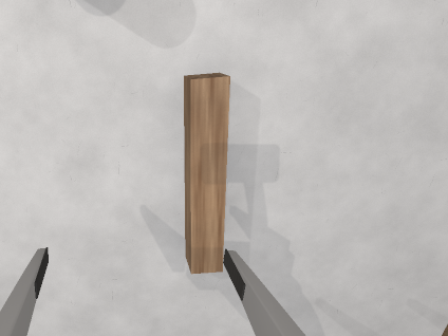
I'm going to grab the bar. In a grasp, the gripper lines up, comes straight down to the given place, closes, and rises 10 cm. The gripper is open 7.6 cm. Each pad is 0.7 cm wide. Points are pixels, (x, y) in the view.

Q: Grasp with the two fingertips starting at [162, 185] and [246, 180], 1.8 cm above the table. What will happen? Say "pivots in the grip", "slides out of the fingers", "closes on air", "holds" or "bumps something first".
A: holds
